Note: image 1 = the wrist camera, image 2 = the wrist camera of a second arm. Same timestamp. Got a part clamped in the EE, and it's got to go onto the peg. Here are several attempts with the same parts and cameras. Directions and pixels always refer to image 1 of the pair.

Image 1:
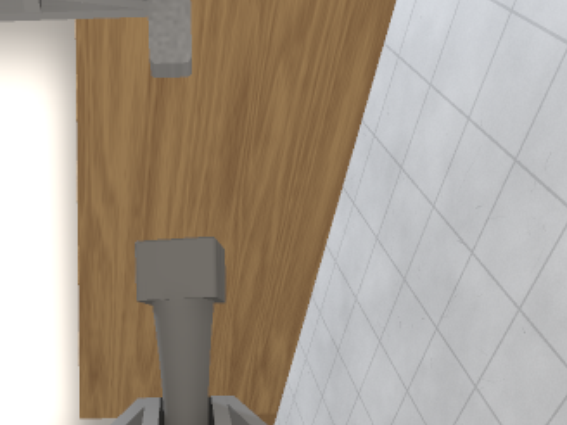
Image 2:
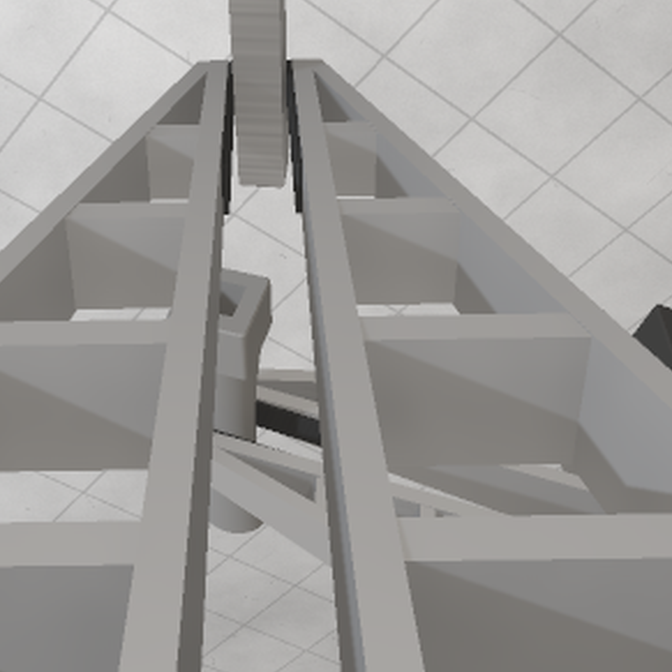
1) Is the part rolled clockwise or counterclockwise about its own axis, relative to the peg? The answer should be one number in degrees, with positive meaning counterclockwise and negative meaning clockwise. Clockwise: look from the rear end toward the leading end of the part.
+11
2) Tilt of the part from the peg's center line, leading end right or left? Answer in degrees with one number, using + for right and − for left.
0
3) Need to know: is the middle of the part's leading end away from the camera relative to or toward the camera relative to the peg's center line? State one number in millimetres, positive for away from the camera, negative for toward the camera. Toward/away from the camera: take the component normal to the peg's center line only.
+7.7
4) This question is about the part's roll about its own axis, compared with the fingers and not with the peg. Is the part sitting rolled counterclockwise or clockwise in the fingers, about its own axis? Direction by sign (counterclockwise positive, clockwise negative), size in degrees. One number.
+11

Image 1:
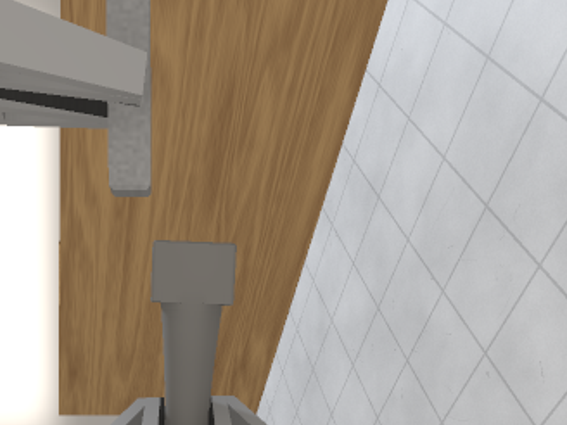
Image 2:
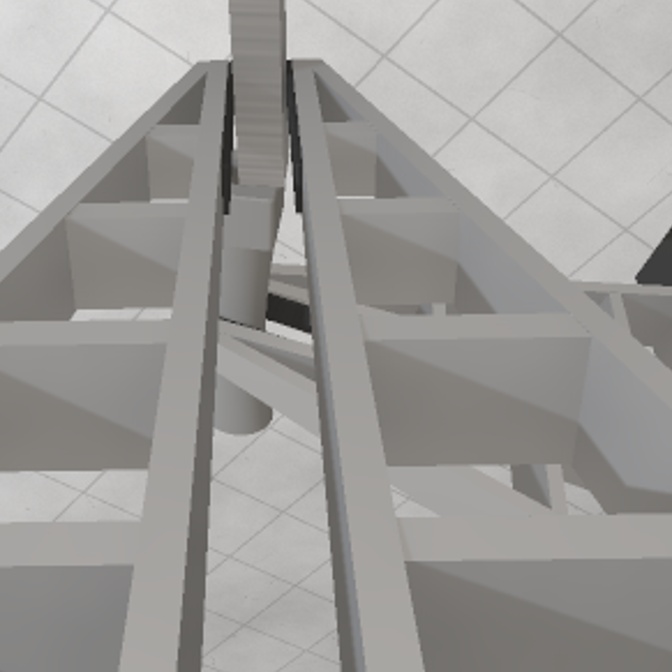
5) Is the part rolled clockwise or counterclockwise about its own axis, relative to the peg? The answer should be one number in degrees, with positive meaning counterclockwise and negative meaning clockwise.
+1
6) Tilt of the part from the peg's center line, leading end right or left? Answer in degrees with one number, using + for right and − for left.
+2
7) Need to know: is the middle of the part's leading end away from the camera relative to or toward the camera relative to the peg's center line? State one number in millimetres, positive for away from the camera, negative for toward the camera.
+5.2
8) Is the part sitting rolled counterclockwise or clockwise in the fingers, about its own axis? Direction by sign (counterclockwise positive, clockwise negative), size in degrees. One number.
0
